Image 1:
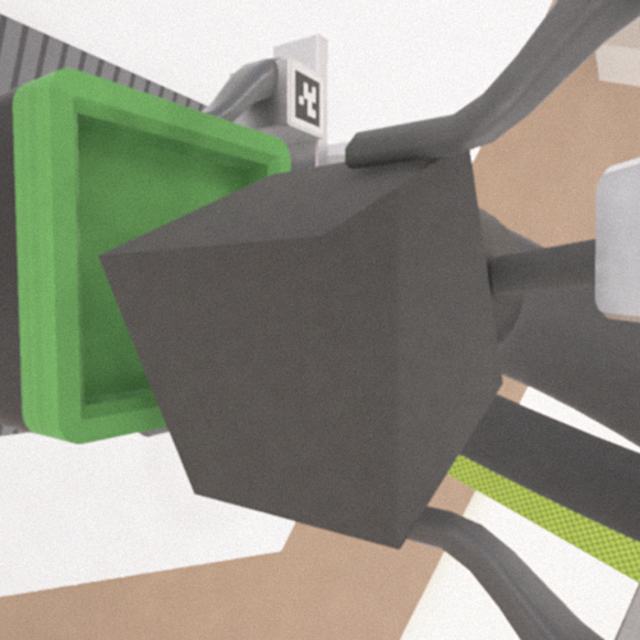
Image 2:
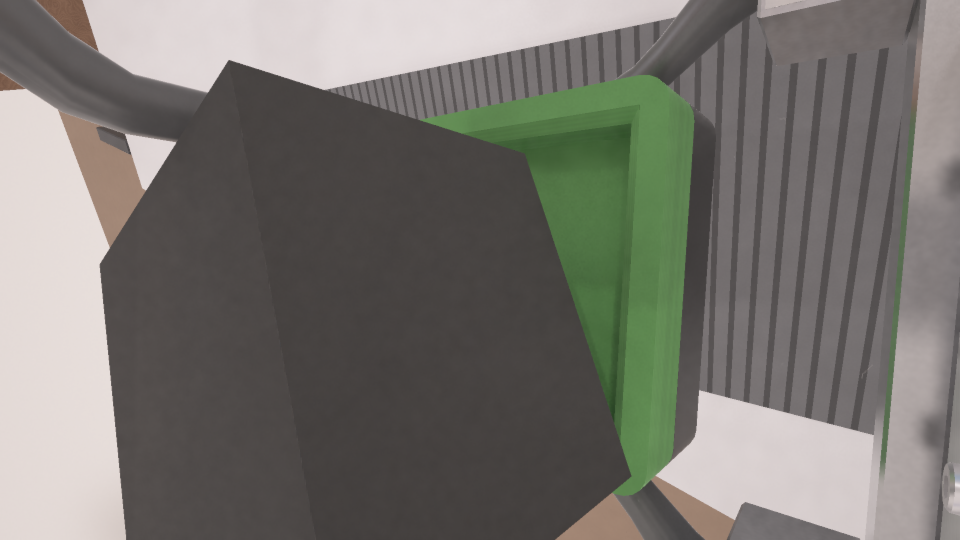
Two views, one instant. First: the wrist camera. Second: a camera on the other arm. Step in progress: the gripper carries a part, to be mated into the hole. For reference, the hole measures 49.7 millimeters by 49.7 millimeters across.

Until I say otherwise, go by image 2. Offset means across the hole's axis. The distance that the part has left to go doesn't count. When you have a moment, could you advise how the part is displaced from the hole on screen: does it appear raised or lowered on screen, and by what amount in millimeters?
Lowered, 11.4 mm

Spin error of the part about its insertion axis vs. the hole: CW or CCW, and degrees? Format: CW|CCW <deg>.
CCW 24

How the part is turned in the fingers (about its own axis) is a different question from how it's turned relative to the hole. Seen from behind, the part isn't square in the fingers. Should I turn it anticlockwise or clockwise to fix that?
clockwise

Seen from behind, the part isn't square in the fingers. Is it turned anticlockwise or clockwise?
anticlockwise
